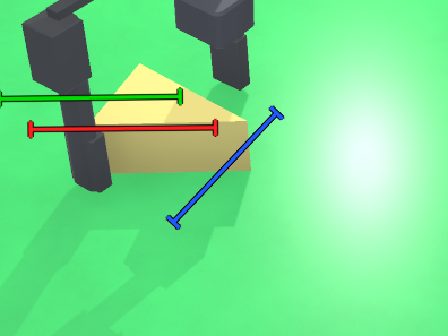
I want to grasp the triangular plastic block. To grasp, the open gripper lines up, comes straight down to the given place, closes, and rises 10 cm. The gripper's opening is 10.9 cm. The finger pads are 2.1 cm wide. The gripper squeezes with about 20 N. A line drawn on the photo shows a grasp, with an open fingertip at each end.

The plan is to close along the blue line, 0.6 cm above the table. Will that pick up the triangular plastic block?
Yes.
